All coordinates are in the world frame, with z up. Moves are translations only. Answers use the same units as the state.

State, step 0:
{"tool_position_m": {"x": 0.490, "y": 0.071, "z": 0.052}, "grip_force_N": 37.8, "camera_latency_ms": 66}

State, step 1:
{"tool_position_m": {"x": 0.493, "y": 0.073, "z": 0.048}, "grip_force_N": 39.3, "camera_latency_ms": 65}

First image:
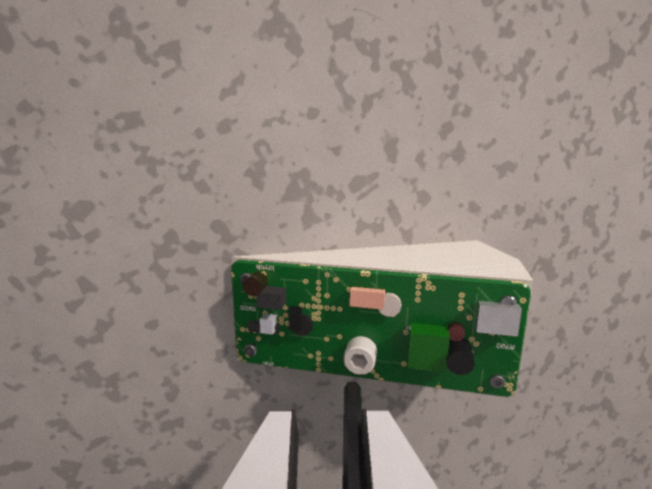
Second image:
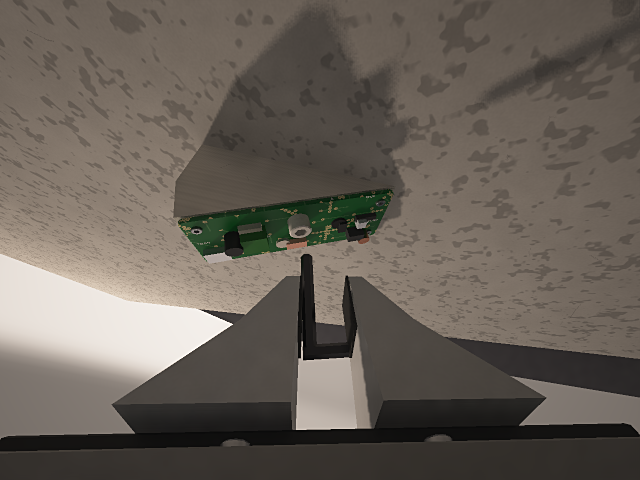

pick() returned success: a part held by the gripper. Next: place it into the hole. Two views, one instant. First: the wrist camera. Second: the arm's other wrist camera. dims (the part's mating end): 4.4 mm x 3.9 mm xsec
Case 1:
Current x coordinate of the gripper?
0.493 m

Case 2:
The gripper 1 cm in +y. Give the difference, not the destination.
{"x": 0.000, "y": 0.010, "z": 0.000}

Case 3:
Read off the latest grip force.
39.3 N

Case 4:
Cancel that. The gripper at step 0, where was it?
{"x": 0.490, "y": 0.071, "z": 0.052}
